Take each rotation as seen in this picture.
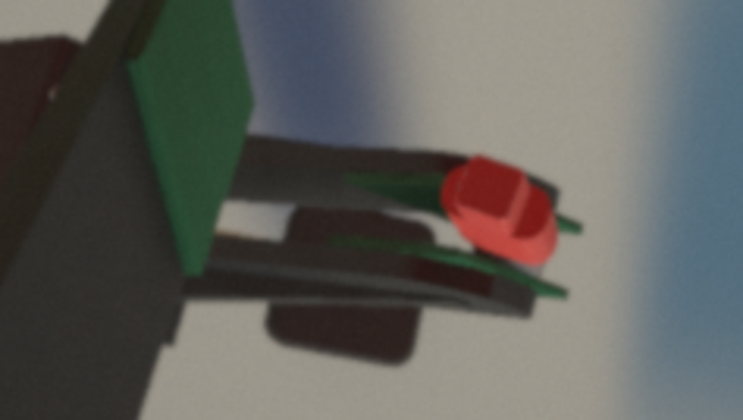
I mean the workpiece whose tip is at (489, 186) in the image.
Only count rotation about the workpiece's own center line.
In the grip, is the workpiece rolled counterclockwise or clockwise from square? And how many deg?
Clockwise, 8 deg
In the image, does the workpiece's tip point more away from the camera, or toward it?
Toward
